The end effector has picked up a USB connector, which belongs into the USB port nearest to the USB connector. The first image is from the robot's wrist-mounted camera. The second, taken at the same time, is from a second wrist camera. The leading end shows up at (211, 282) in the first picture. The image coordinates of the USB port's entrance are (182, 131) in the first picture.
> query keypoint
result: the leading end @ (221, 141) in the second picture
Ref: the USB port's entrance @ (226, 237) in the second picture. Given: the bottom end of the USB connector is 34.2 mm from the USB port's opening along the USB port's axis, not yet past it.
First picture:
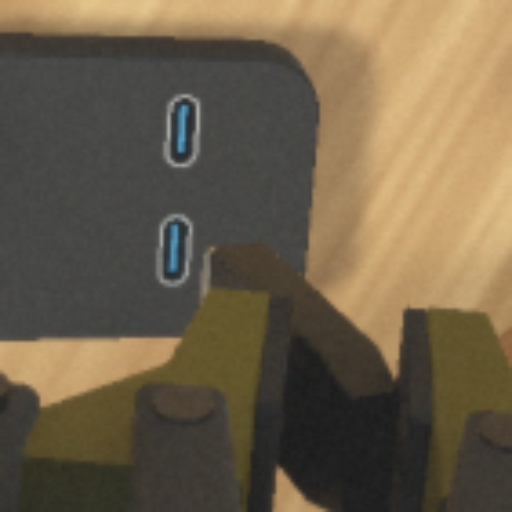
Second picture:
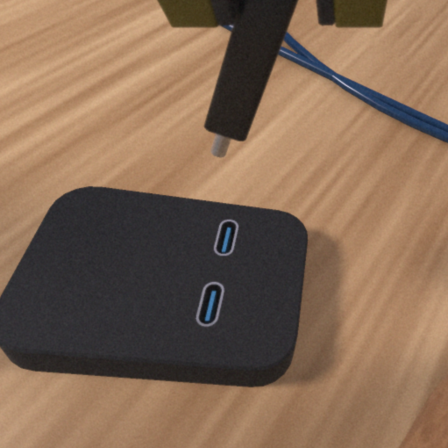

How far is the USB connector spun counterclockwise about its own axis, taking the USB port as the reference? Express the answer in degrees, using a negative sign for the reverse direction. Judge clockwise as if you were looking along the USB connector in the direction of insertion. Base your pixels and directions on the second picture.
0.0
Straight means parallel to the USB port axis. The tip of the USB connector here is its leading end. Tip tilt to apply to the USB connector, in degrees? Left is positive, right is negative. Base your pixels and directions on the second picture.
-13.7°
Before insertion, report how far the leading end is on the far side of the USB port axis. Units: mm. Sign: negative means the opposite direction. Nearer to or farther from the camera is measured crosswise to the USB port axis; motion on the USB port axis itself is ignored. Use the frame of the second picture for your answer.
-5
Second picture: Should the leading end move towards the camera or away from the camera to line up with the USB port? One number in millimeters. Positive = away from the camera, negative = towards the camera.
5
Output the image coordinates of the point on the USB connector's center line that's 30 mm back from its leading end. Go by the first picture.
(324, 404)
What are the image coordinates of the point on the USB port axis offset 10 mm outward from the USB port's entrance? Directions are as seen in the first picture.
(190, 158)
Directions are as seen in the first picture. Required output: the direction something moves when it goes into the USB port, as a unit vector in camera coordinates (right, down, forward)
[-0.22, -0.20, 0.95]
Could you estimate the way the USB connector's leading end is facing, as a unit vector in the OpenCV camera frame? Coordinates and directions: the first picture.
[-0.44, -0.14, 0.88]
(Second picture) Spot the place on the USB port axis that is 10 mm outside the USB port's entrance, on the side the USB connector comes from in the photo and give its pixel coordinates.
(226, 209)
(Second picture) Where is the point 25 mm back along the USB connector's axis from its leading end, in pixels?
(264, 11)
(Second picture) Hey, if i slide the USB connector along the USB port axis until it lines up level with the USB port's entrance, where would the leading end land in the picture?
(223, 256)
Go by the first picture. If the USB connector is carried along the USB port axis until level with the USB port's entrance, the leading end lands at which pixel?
(182, 167)
